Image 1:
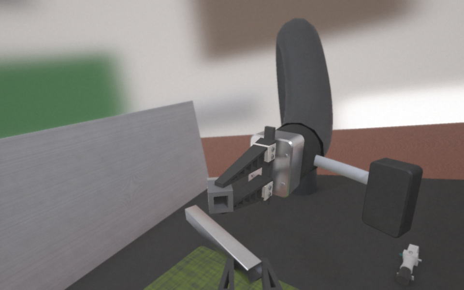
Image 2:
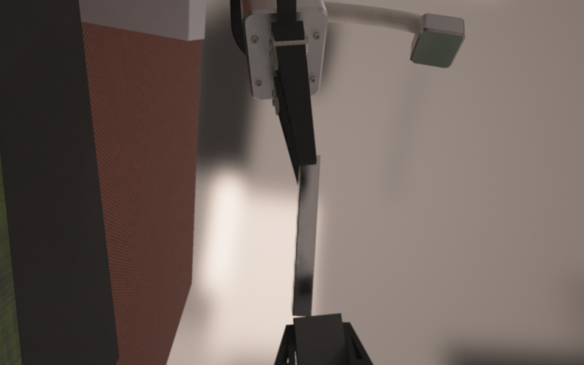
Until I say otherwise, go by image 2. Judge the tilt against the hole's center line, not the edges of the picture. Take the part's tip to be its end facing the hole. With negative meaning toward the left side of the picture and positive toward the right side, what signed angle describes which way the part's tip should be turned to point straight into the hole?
+9°
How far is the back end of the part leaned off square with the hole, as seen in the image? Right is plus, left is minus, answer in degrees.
9°
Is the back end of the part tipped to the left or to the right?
right
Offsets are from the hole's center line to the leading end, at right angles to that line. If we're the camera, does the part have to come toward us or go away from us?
toward us
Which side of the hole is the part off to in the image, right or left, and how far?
Left, 7 mm
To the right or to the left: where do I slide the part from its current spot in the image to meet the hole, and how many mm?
To the right, 7 mm
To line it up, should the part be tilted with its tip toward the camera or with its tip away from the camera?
Tilt it 25° with its tip toward the camera.
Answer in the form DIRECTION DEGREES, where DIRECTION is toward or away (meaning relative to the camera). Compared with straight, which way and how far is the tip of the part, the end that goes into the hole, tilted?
away 25
